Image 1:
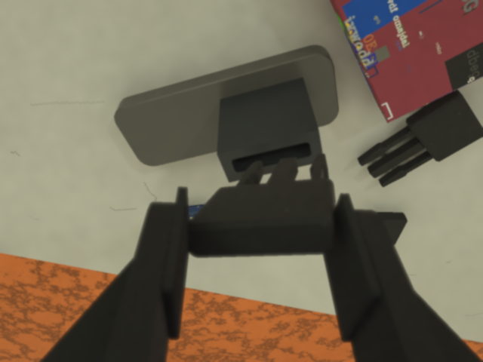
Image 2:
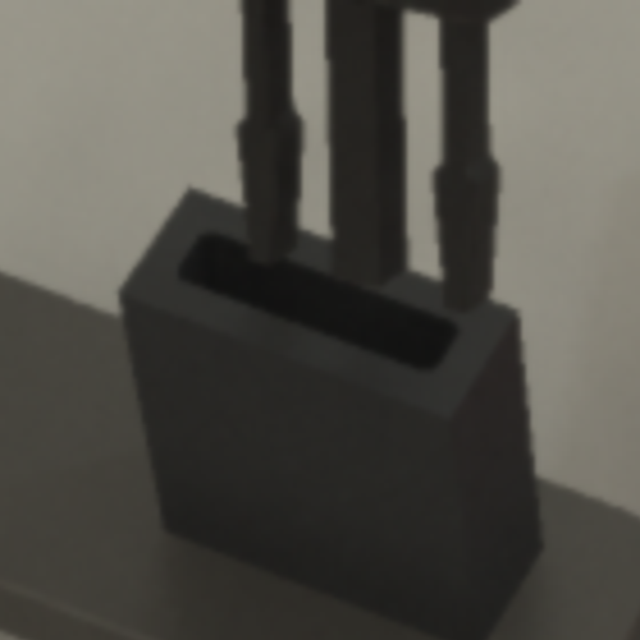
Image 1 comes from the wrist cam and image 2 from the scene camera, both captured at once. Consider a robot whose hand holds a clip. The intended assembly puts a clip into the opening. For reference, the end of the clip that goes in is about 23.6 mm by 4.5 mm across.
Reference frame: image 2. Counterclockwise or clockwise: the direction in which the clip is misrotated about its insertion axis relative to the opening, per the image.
clockwise
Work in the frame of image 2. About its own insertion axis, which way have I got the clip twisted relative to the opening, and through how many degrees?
Clockwise, through 2 degrees.
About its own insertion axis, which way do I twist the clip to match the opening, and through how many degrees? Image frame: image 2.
Counterclockwise, through 2 degrees.
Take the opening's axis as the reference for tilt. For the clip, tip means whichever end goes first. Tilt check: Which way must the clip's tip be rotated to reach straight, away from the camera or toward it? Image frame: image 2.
The tip must be rotated 26° away from the camera.
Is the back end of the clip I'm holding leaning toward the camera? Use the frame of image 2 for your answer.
No.
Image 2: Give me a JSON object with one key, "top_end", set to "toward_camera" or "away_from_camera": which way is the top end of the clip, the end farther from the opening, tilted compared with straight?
{"top_end": "away_from_camera"}
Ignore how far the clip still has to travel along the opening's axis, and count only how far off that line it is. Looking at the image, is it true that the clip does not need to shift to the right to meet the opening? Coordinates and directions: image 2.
Yes
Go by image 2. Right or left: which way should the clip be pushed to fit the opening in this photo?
It should be pushed to the left.
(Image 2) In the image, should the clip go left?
Yes
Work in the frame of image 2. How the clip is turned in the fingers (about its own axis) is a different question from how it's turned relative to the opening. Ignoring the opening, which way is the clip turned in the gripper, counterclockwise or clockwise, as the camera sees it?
It's turned counterclockwise in the gripper.
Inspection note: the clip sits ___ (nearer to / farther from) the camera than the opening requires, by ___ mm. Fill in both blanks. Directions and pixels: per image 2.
Nearer to, 2.7 mm
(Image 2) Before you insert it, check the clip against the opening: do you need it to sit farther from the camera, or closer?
Farther
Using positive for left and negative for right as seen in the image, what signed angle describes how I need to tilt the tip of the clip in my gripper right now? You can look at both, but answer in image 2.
-6°
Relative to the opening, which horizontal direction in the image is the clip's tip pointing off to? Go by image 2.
Left
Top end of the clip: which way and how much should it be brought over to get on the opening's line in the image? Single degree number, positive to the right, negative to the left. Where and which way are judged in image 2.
-6°
